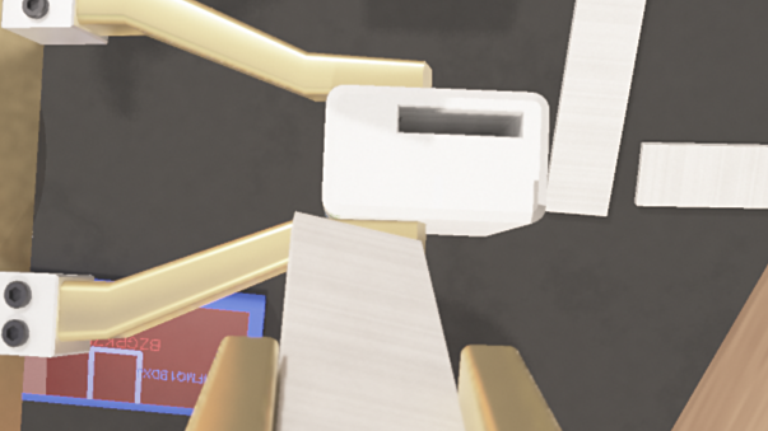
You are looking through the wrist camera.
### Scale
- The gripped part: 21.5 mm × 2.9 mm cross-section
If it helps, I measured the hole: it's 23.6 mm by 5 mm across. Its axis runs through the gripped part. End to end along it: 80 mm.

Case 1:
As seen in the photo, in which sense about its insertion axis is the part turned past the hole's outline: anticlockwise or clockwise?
clockwise
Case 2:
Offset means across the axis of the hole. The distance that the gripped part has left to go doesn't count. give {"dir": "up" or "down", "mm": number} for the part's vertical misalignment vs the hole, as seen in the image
{"dir": "down", "mm": 22}
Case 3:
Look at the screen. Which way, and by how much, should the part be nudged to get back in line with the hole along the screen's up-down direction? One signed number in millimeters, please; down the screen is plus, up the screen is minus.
-22 mm
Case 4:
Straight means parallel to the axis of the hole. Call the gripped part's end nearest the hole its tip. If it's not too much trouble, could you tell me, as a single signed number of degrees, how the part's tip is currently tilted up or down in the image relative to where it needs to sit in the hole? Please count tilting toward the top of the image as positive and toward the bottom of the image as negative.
+21.3°
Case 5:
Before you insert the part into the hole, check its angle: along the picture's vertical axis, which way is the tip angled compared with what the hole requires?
Up
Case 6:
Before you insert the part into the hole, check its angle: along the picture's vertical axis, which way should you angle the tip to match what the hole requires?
Down
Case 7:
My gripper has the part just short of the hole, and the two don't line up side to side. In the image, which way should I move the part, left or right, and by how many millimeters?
Right, 20 mm
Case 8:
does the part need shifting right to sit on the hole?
yes
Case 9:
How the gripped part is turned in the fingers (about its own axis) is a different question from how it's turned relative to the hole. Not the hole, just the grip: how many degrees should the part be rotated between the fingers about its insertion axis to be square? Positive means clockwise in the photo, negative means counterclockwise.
-11.5°
